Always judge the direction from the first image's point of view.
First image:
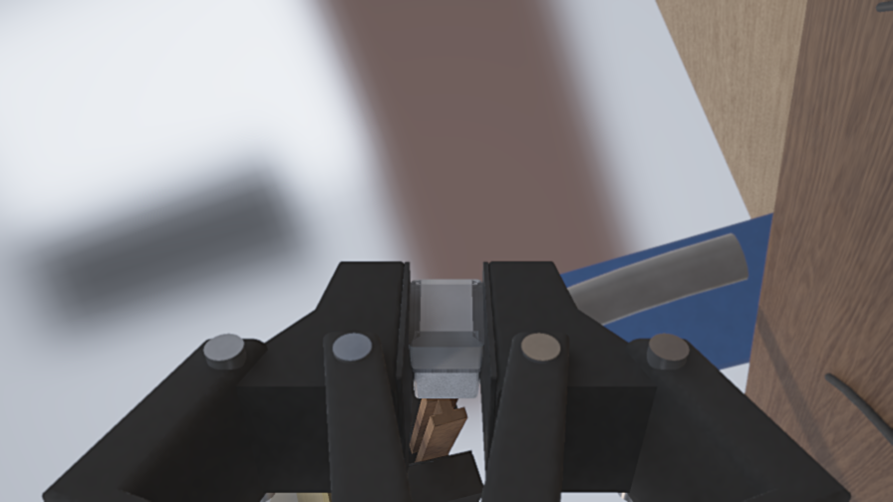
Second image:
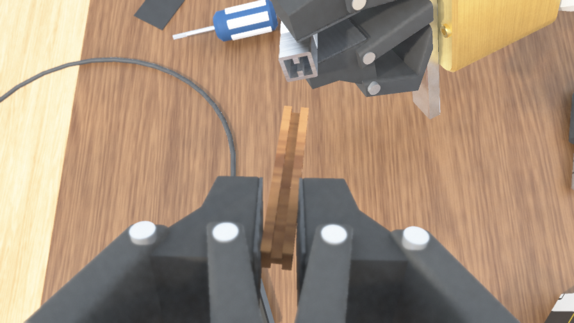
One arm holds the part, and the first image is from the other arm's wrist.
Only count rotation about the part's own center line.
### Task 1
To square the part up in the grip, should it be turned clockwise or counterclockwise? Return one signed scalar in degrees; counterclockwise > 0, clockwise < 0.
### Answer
0
